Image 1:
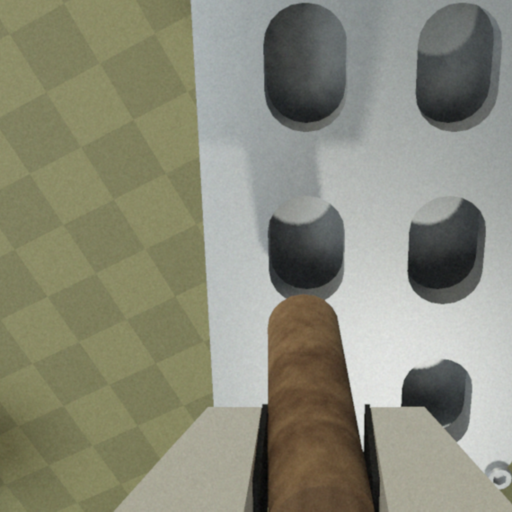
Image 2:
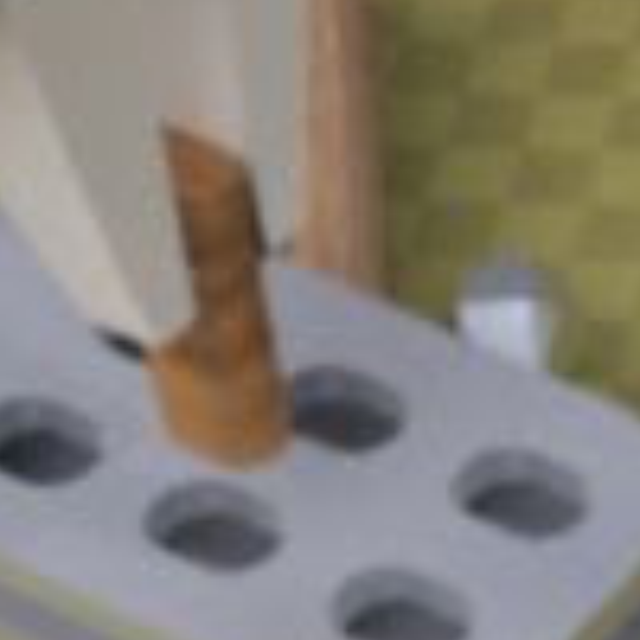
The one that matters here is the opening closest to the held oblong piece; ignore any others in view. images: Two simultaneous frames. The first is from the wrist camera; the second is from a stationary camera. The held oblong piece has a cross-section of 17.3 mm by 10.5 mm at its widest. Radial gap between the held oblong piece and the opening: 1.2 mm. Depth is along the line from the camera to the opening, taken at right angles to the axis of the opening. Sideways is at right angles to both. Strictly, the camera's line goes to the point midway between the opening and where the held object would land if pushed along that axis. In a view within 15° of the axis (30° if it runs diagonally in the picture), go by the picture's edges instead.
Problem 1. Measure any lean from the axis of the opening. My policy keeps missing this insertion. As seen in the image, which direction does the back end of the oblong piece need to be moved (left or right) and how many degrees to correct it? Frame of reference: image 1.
Left, 3 degrees
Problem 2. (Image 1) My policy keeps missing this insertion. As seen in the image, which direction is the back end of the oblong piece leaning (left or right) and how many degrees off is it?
Right, 3 degrees
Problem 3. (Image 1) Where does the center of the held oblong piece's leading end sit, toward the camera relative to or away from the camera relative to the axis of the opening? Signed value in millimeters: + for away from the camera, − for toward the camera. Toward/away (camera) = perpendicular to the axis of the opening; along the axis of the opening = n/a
+6.9
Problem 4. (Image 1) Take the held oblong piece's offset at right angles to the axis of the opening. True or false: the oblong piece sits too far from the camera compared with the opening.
True
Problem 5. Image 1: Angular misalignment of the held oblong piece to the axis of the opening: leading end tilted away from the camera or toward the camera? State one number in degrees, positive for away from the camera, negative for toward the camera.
+1
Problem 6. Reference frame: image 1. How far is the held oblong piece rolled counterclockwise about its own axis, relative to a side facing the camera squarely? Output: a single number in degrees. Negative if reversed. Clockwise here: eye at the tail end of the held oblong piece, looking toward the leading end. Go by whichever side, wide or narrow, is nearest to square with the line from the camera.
-4
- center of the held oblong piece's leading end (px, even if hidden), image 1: [303, 346]
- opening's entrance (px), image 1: [306, 251]
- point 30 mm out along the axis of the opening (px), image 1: [303, 336]
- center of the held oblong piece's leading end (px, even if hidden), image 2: [228, 433]
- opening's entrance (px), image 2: [216, 525]
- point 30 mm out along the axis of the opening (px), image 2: [173, 356]
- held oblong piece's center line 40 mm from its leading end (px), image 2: [177, 181]
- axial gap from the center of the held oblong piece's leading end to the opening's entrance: 20.2 mm
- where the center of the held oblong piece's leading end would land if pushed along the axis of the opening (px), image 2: [256, 546]
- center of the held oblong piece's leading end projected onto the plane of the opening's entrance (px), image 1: [305, 288]
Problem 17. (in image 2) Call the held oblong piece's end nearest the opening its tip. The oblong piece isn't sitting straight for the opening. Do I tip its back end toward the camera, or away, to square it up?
Toward
